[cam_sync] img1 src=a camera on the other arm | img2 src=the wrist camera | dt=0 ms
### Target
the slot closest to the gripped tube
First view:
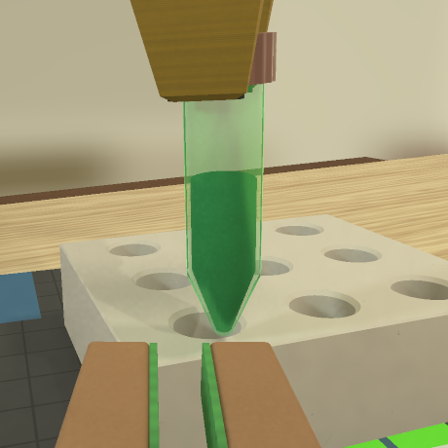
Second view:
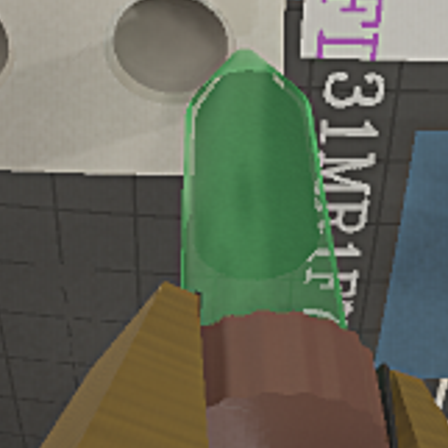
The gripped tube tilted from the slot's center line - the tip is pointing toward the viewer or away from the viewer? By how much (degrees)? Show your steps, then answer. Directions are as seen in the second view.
If it were straight, the gripped tube would be seen about 31° from end-on
It's seen about 33° from end-on
Its rear end leans 33 - 31 = 2° away from the viewer, so its tip points toward the viewer
=> 2° toward
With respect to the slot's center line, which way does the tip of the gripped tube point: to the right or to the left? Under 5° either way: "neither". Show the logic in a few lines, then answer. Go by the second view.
Tip at [244, 60]
50 mm back along its center line: [260, 293]
If it were straight, that would be at [238, 284]
The difference has a component of 23.6 px to the right
At about 8.71 px/mm, that's 23.6 / 8.71 = 2.7 mm
Its rear end leans asin(2.7 / 50) = 3° that way, so its tip points to the left
=> neither
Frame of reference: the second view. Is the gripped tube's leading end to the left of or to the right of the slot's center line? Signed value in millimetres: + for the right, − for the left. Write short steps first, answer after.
Tip at [244, 60], slot at [169, 49]
Gap along the axis ≈ 2.5 mm
Pushed straight in, it lands at [244, 52]
Its miss has a component of 75.0 px to the right
Scale that way ≈ 6.21 px/mm
Offset = 75.0 / 6.21 = 12.1 mm
=> 12.1
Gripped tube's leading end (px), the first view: [223, 331]
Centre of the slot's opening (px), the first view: [207, 321]
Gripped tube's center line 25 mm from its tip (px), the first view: [223, 239]
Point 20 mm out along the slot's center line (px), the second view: [157, 119]
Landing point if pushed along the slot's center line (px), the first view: [223, 340]
